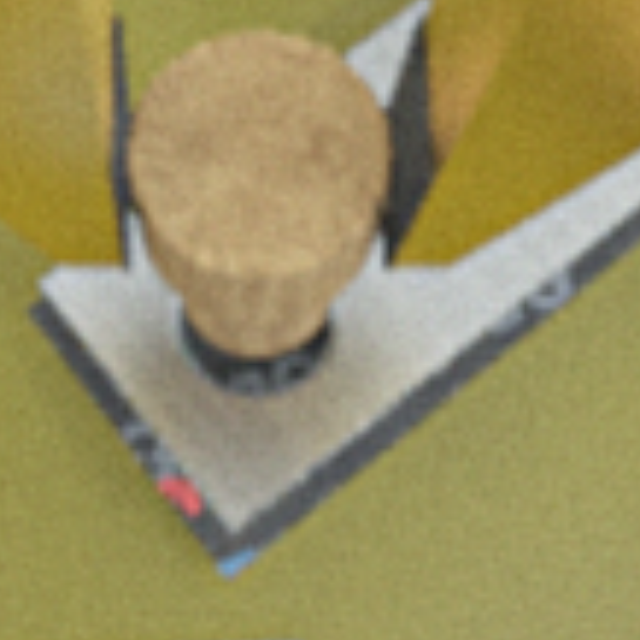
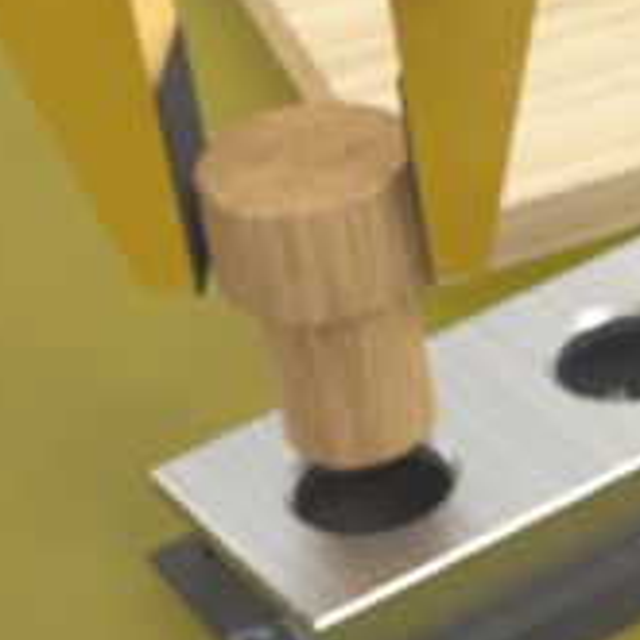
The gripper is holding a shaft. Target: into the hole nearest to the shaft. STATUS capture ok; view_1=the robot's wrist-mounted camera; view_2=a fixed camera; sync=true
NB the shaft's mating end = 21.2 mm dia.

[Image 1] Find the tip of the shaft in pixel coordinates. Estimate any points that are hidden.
[256, 287]
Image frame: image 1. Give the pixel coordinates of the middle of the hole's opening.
[255, 313]
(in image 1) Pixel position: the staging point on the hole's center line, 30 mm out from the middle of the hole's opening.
[263, 243]
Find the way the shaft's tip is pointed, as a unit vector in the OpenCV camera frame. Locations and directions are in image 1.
[0.04, 0.37, 0.93]
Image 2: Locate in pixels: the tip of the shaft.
[364, 432]
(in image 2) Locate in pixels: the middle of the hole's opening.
[371, 479]
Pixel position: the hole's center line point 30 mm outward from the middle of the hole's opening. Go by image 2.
[336, 302]
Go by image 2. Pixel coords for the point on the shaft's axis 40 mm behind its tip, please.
[311, 183]
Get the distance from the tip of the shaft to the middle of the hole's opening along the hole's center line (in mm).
6.8 mm
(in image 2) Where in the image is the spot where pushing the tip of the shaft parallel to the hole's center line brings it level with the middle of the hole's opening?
[371, 471]
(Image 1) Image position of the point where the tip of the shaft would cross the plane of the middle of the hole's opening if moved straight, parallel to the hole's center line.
[254, 302]
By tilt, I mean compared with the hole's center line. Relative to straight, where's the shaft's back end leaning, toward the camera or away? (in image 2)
It's leaning away from the camera.
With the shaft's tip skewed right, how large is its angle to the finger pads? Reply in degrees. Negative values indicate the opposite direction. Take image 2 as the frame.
2.4
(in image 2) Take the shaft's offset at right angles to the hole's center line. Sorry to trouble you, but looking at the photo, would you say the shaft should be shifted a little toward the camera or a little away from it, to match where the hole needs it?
toward
